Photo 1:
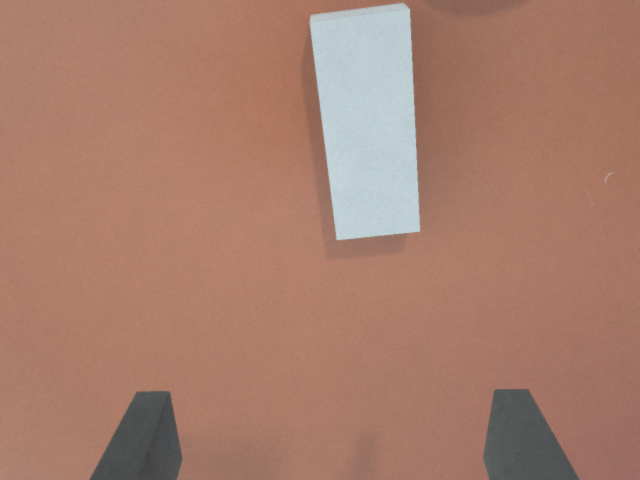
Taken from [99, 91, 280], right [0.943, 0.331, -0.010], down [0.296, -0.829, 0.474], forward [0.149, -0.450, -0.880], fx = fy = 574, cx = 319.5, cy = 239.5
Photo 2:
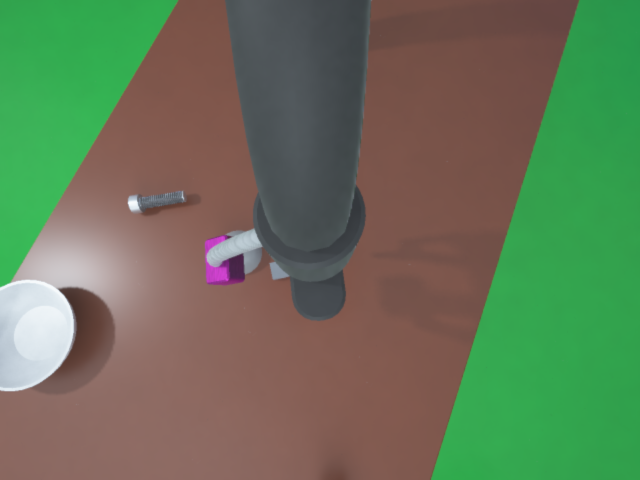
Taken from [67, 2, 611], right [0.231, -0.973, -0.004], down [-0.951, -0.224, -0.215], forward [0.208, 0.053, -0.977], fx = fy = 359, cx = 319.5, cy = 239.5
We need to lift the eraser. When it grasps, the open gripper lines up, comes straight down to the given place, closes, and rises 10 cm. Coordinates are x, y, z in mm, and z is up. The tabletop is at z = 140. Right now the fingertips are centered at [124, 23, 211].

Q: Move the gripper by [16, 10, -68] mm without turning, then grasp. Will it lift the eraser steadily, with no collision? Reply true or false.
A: true
